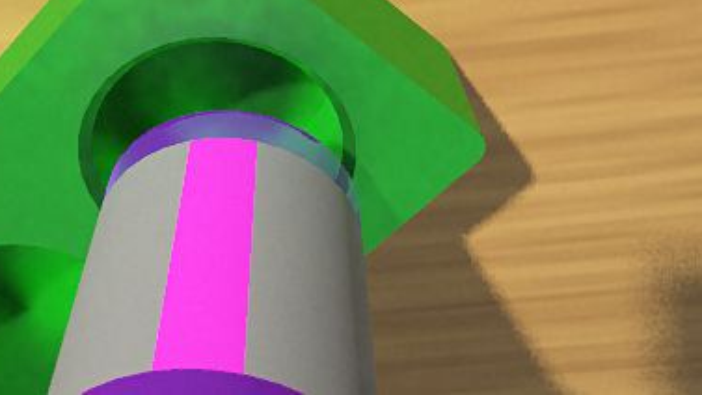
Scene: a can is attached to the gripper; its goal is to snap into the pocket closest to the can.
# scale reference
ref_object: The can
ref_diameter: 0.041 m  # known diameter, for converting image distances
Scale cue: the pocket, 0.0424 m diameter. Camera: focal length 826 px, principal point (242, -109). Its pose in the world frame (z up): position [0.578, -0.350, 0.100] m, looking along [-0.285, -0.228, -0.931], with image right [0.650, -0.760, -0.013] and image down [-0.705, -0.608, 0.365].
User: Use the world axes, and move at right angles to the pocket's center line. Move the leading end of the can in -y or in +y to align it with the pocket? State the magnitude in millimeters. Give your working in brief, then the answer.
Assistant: Move right ≈ -3.0 mm, along [0.61, -0.79, 0.00]
Move away from the camera ≈ -5.4 mm, along [-0.79, -0.61, 0.00]
y: -3.0 × -0.79 + -5.4 × -0.61 = 5.7 mm
Final answer: +y, 5.7 mm
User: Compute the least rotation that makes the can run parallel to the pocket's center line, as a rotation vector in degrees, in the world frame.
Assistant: [1, 3, 0]
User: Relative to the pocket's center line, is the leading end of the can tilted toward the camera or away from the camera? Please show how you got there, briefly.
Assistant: If it were straight, the can would be seen about 42° from end-on
It's seen about 44° from end-on
Its back end leans 44 - 42 = 2° away from the camera, so its leading end points toward the camera
Final answer: Toward
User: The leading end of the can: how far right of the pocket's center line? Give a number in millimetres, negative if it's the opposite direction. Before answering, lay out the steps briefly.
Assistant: Leading end at (232, 204), pocket at (216, 157)
Gap along the axis ≈ 4.7 mm
Pushed straight in, it lands at (233, 184)
Its miss has a component of 17.7 px right
Scale that way ≈ 5.96 px/mm
Offset = 17.7 / 5.96 = 3.0 mm
Final answer: 3.0
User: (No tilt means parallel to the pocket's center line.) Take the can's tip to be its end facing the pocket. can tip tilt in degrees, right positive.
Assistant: 2
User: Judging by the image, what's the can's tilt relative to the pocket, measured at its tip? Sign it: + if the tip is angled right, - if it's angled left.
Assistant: 2°
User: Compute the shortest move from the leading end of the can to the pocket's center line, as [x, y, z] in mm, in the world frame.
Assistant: [2.5, 5.7, 0.0]
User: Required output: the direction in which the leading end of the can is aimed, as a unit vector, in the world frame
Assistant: [0.06, -0.01, -1.00]
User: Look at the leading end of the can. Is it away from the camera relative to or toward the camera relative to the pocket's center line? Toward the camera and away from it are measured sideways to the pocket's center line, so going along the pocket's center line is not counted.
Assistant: Away
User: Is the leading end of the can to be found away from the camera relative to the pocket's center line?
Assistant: Yes
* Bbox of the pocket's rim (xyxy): [89, 48, 343, 255]
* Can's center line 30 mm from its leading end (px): (217, 375)
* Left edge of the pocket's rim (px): (89, 151)
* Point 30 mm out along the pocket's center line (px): (207, 307)
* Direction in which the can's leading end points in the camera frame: [0.06, -0.40, 0.92]
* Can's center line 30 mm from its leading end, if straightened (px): (227, 369)
